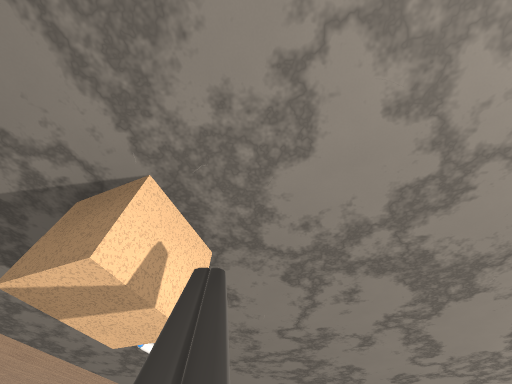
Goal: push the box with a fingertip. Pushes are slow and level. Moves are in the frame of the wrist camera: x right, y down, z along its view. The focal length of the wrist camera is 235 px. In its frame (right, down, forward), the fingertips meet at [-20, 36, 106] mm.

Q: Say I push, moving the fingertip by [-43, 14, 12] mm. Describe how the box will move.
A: It slides along with almost no turn.

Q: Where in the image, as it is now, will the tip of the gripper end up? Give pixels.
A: [130, 291]

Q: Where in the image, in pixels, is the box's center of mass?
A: [130, 264]

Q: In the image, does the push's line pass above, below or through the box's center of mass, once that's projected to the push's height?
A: Through it

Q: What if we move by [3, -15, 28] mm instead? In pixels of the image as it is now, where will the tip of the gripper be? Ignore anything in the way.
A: [226, 229]
